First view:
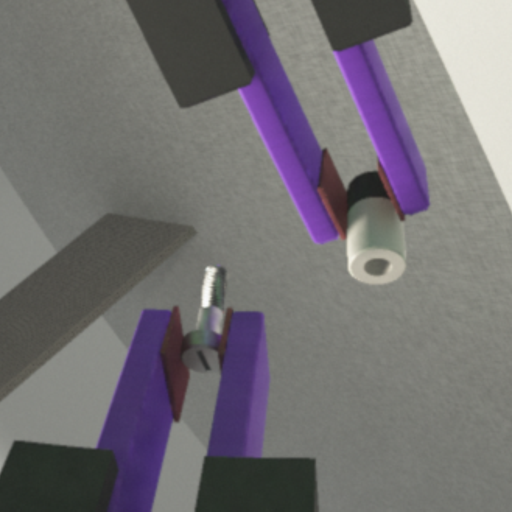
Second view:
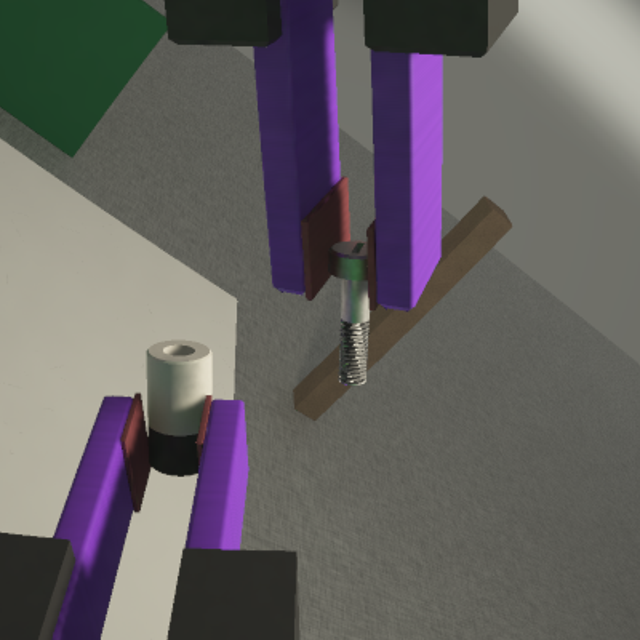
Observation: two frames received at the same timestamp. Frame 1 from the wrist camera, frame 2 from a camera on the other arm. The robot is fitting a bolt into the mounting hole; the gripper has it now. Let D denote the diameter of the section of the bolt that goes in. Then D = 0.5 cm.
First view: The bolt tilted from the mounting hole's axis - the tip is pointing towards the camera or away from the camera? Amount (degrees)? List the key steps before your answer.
If it were straight, the bolt would be seen about 51° from end-on
It's seen about 47° from end-on
Its rear end leans 51 - 47 = 4° towards the camera, so its tip points away from the camera
Final answer: 4 deg away
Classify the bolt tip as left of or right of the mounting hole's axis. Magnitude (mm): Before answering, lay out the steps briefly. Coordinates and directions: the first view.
Tip at [217, 272], mounting hole at [377, 267]
Gap along the axis ≈ 0.7 mm
Pushed straight in, it lands at [217, 269]
Its miss has a component of 160.4 px left
Scale that way ≈ 4.71 px/mm
Offset = 160.4 / 4.71 = 34.1 mm
Final answer: 34.1 mm left
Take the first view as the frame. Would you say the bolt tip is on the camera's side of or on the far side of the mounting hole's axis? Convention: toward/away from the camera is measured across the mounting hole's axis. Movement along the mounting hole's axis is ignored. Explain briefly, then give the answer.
The first view: tip at [217, 272], mounting hole at [377, 267]
The second view: tip at [352, 380], mounting hole at [179, 350]
Let g be the gap along the axis, d the offset away from the first view's camera, and s the offset to the right in the first view
s ≈ -34.0 mm
In the first view it looks 0.0 mm out along the axis: 0.76 g + 0.64 d + 0.09 s = 0.0
In the second view it looks 29.7 mm across the axis (right is positive): 0.59 d - 0.81 s = 29.7
Solving: g = 0.9 mm, d = 3.7 mm
Final answer: far side
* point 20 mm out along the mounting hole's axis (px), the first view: [381, 344]
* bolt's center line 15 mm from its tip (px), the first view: [209, 325]
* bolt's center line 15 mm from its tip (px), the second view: [355, 299]
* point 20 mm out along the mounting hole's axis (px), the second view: [179, 247]
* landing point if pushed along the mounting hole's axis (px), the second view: [352, 384]
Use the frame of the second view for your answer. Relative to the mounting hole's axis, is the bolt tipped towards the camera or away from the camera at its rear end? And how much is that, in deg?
3 deg towards
